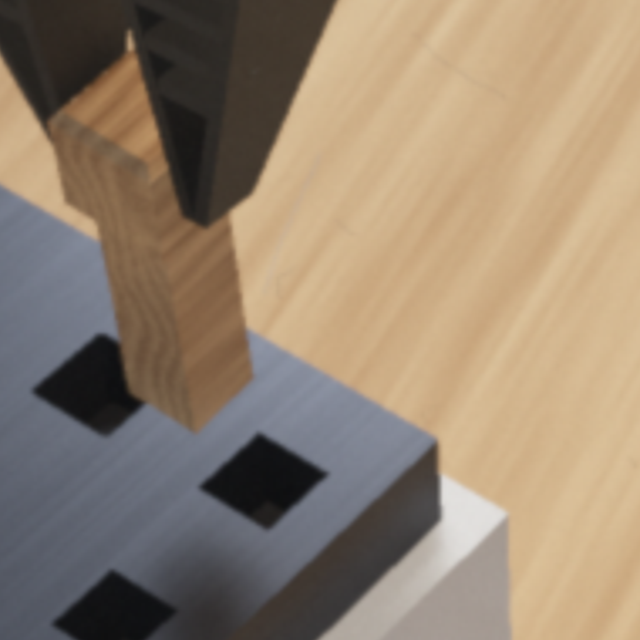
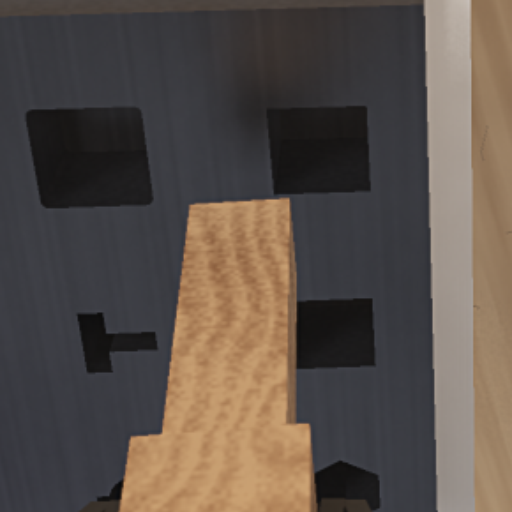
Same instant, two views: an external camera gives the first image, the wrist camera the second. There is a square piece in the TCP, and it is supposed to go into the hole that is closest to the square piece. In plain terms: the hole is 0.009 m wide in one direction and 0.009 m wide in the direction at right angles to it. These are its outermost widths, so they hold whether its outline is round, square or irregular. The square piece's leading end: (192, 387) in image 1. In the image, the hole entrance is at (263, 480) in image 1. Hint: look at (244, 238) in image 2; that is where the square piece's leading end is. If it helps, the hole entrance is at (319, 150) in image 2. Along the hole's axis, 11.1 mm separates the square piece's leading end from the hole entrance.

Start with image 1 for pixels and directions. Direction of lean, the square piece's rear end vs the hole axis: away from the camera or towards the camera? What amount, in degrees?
towards, 5°

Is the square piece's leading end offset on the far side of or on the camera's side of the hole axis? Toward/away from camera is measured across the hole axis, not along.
far side

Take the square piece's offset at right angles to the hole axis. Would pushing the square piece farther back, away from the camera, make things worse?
Yes

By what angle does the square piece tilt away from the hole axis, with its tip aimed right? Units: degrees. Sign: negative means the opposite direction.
+1

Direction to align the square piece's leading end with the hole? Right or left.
right

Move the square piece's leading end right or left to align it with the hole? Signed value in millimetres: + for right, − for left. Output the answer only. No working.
+5
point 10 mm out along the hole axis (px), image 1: (255, 410)
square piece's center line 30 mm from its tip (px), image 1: (155, 175)
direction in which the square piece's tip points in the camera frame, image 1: [-0.02, 0.61, 0.79]
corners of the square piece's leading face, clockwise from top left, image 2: (190, 202), (289, 196), (296, 273), (200, 279)
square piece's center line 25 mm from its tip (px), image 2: (230, 461)
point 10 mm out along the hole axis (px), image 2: (314, 209)
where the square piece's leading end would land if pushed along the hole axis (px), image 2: (256, 171)
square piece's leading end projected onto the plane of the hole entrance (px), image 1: (203, 465)

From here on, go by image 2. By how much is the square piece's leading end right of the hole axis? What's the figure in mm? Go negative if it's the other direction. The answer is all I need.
-5

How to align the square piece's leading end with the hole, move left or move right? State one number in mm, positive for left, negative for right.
-5
